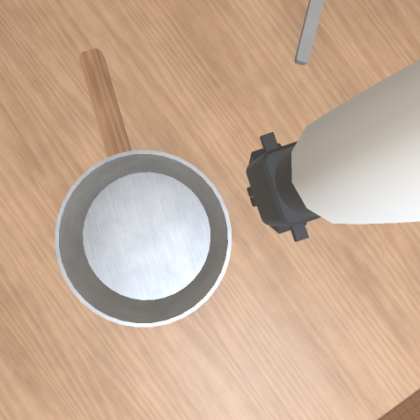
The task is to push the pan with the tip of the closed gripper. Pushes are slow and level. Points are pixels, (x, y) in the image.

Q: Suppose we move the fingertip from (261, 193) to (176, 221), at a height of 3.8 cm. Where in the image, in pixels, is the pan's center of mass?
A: (144, 231)

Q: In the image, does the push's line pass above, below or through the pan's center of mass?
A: Through it

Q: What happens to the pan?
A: It slides along with almost no turn.
